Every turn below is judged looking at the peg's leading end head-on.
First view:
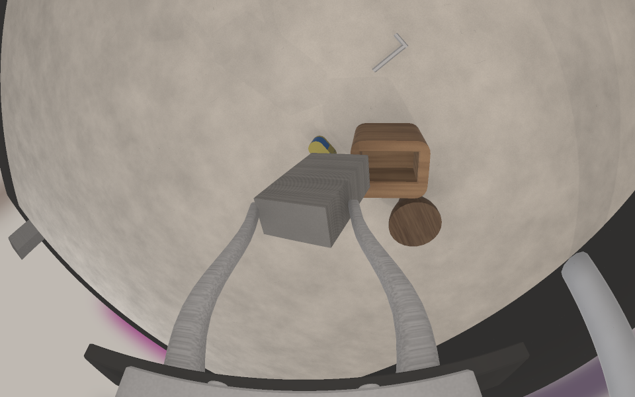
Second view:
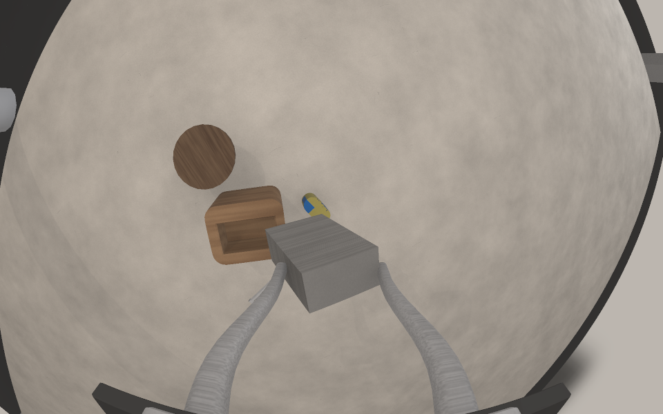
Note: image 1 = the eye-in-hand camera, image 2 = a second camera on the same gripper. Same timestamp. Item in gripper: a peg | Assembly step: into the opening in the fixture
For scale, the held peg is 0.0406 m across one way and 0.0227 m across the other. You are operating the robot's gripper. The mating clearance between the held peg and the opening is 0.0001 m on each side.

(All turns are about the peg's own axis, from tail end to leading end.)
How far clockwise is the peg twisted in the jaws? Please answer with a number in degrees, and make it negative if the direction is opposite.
+7
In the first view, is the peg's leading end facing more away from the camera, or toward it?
Away
